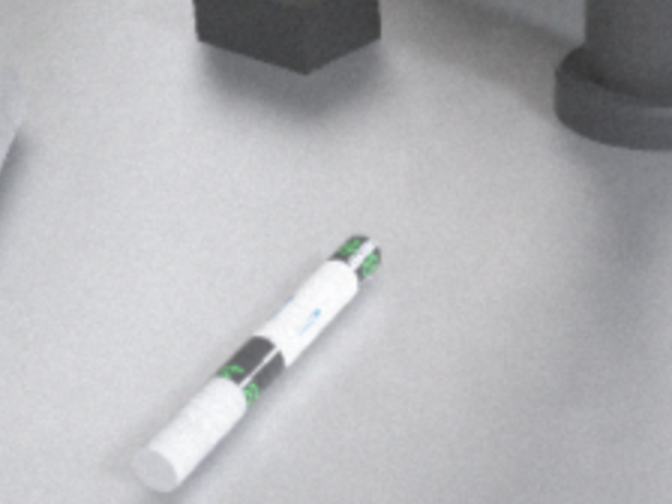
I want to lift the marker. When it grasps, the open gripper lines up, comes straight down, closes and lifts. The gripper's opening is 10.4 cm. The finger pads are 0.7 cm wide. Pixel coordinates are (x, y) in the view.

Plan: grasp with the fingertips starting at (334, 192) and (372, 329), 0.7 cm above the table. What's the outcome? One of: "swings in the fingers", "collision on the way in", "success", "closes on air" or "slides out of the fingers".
slides out of the fingers
